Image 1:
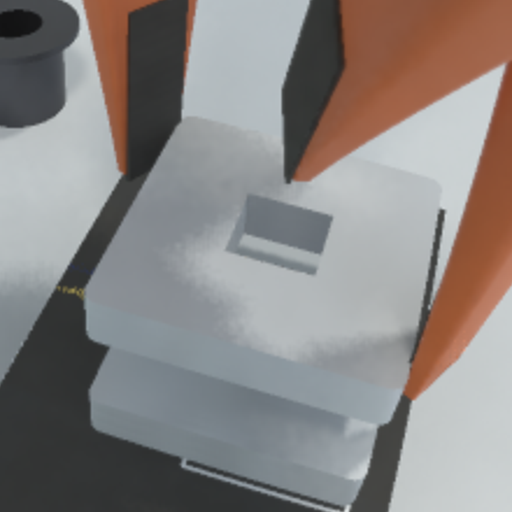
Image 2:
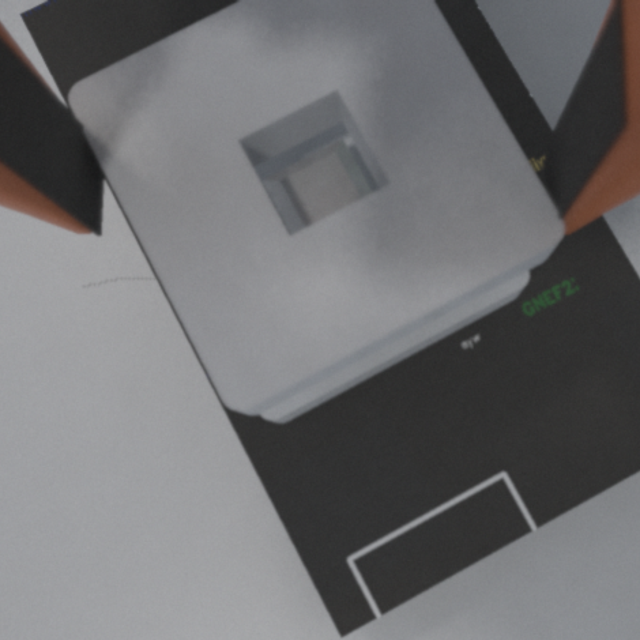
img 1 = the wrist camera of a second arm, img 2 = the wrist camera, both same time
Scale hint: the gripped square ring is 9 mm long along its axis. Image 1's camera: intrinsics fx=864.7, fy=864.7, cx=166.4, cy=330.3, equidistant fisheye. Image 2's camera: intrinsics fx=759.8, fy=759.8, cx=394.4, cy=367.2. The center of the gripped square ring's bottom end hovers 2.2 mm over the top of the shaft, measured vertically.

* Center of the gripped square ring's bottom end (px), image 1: (273, 273)
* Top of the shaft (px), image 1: (271, 283)
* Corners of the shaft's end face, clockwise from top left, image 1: (252, 258), (302, 272), (290, 309), (238, 294)
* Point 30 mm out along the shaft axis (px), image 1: (299, 127)
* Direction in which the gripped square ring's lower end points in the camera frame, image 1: [-0.04, 0.63, 0.77]
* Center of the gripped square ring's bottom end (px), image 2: (320, 187)
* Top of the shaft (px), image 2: (322, 192)
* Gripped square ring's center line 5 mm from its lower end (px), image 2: (316, 173)
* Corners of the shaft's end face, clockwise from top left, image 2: (279, 180), (335, 152), (364, 205), (309, 234)
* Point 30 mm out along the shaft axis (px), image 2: (291, 78)
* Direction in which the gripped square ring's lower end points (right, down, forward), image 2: [0.00, 0.12, 0.99]
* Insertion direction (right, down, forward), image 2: [0.00, 0.12, 0.99]
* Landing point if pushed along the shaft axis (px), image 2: (322, 193)
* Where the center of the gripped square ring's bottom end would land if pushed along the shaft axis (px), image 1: (271, 282)

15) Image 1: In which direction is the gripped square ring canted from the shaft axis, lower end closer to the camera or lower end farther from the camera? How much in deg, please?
0°

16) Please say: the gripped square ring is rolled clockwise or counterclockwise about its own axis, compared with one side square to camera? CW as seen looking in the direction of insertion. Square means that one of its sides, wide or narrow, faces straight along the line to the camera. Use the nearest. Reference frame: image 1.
Clockwise

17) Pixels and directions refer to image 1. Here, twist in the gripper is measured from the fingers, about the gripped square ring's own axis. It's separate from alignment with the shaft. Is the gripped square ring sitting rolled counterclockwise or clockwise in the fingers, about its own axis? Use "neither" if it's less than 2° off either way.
Counterclockwise
